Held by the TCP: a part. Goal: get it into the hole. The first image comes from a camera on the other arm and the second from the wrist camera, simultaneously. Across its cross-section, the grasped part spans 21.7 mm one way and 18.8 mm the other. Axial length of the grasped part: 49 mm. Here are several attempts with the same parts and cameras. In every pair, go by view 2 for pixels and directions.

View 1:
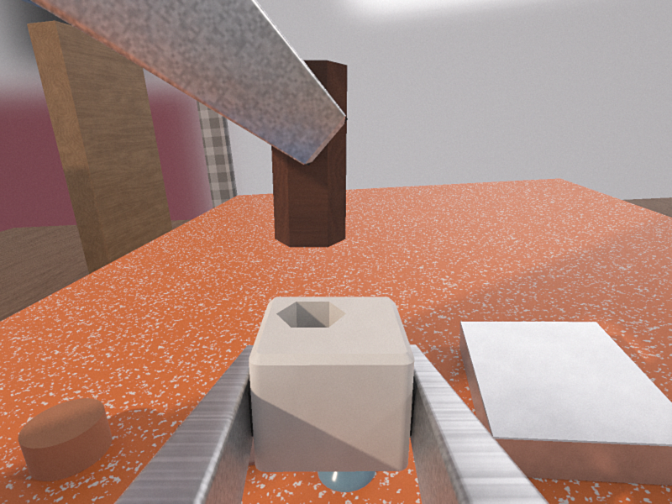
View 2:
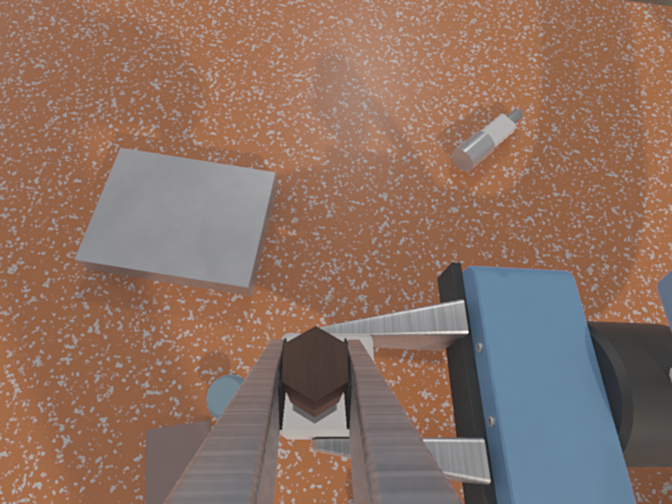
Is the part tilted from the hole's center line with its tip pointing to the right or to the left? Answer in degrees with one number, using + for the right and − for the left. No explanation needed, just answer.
0
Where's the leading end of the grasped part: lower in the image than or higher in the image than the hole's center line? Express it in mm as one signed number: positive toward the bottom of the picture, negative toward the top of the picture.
0.0

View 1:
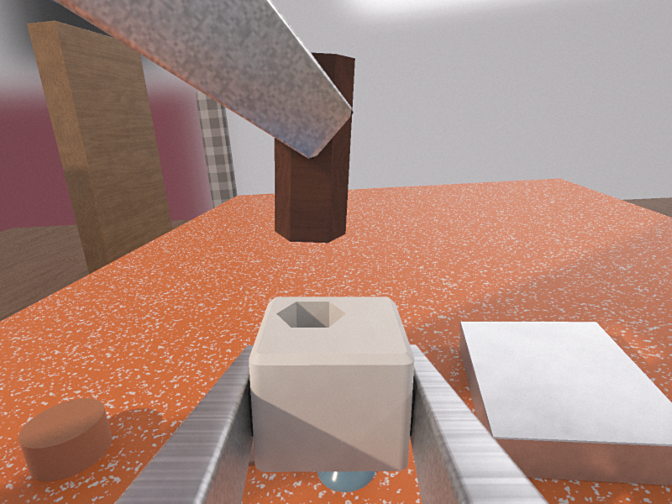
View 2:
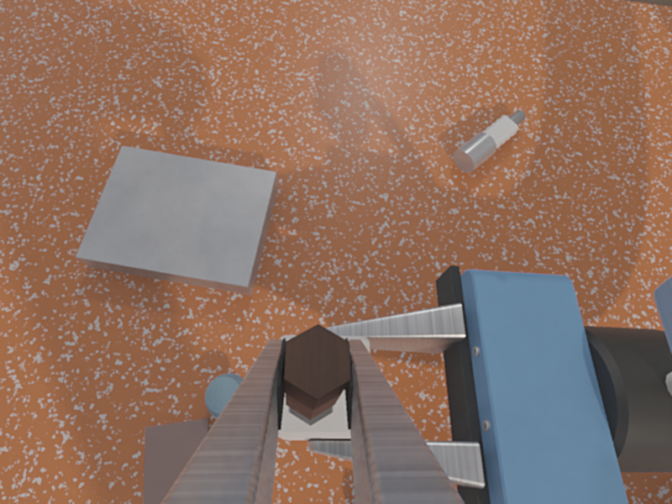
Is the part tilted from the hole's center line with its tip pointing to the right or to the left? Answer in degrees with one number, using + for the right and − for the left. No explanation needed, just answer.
-3
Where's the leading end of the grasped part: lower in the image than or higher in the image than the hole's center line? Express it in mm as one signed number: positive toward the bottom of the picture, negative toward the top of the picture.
0.0

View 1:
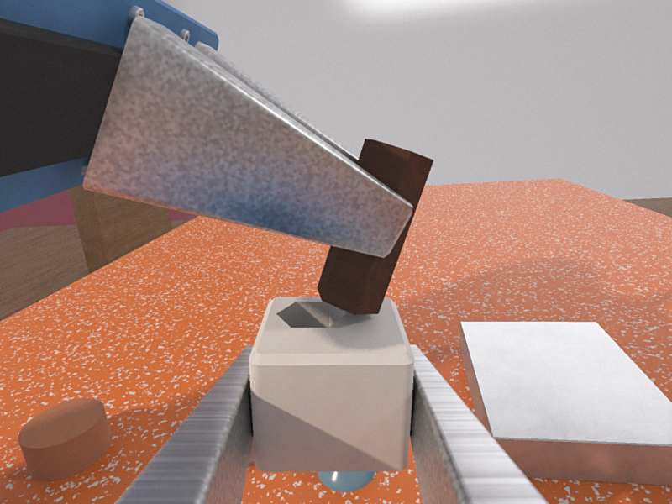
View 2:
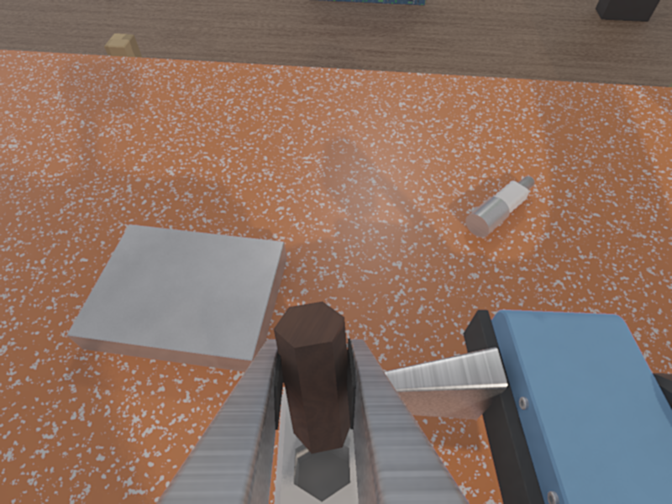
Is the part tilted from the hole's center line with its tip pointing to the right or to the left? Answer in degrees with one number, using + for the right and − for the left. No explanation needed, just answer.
1
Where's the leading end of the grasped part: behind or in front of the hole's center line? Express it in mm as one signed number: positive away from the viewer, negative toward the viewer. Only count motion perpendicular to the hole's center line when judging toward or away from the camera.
11.4

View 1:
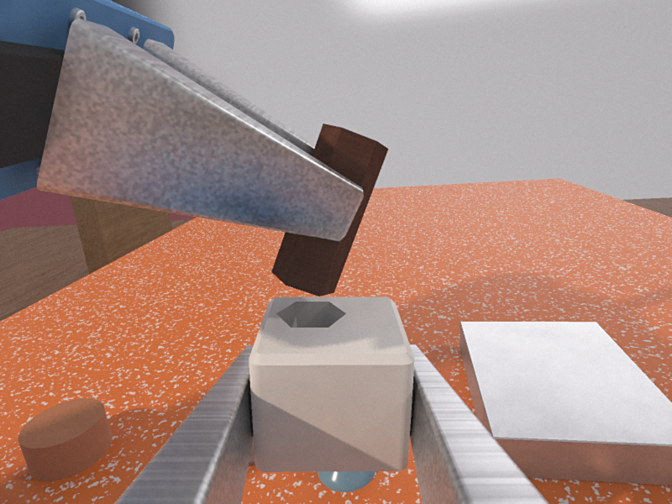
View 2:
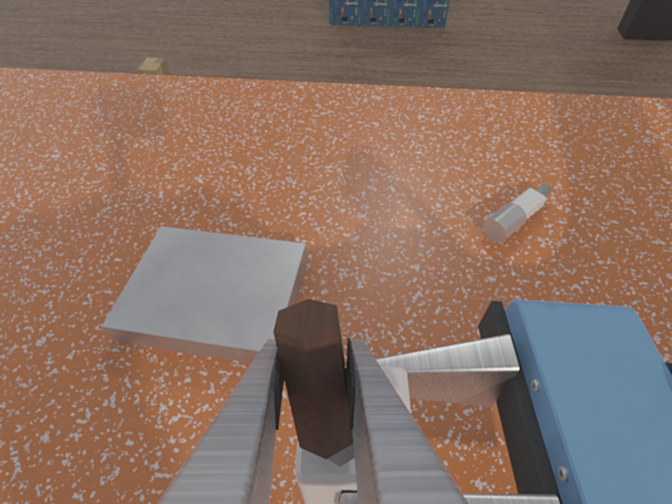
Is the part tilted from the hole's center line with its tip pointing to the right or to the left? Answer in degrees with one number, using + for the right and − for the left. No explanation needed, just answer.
3
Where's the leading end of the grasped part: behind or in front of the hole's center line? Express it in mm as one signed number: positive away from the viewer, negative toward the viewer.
-2.2

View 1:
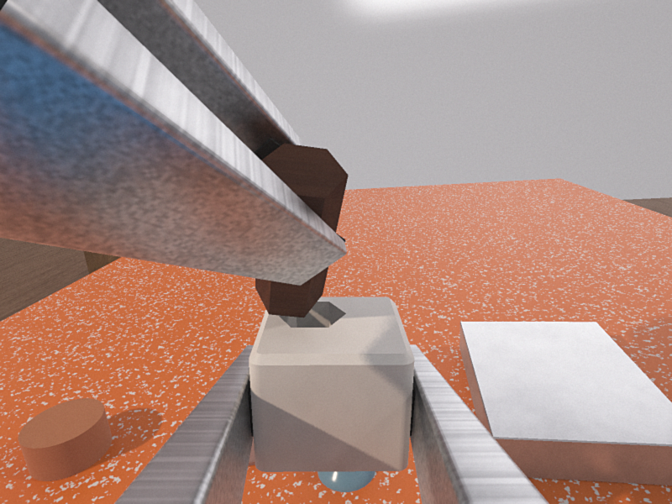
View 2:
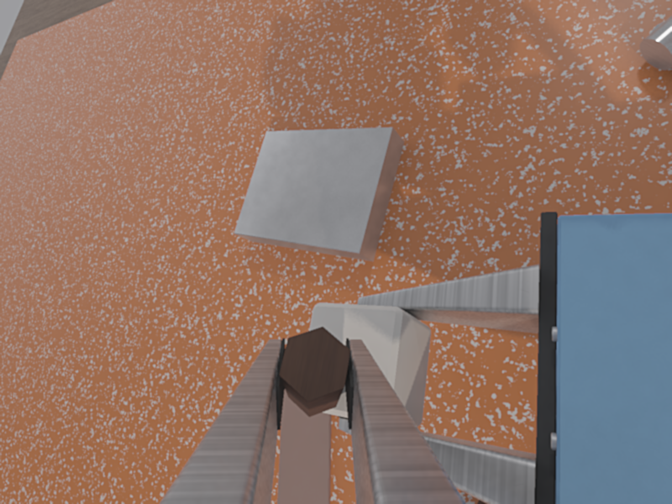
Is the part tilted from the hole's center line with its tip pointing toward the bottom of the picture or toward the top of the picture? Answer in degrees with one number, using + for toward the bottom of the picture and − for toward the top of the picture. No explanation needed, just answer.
9
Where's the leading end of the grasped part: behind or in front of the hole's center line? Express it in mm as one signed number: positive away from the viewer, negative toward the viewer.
1.5
